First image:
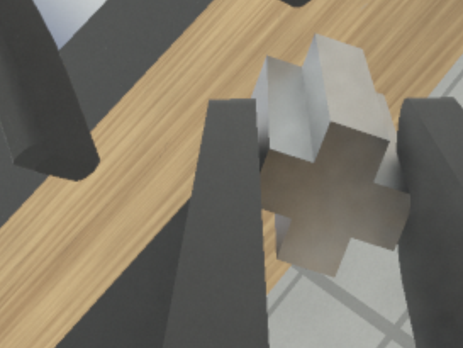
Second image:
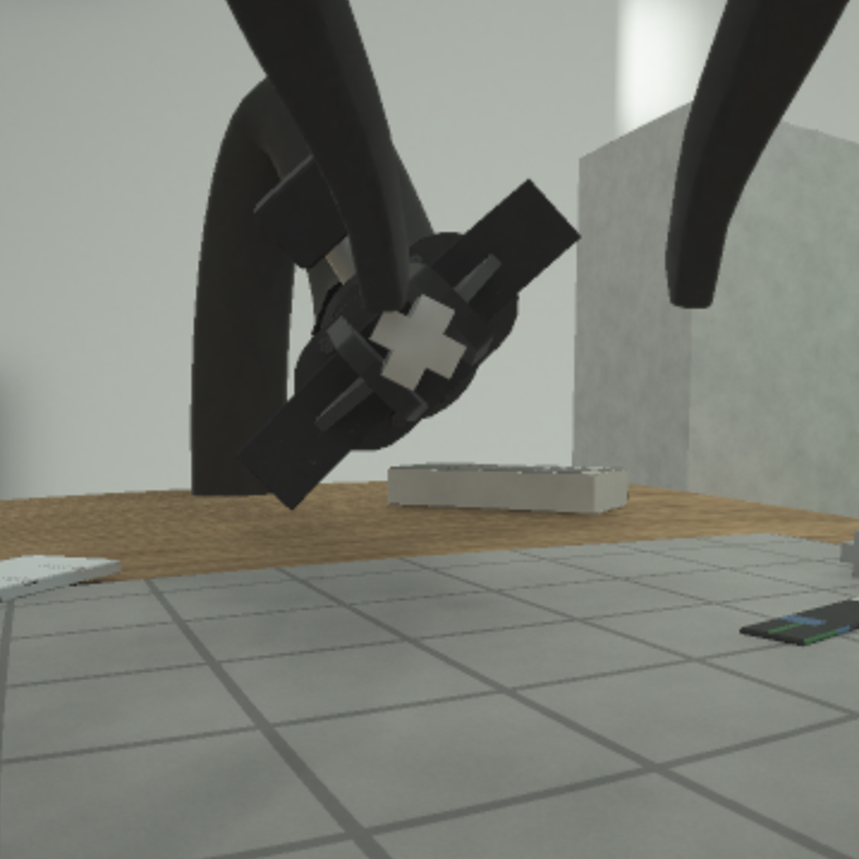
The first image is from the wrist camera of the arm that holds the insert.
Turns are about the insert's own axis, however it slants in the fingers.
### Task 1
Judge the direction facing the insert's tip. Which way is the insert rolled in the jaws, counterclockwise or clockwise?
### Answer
Counterclockwise
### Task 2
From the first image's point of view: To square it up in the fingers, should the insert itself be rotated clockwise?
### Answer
No
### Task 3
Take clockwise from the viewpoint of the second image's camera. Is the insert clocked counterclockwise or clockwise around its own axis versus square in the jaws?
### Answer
Counterclockwise
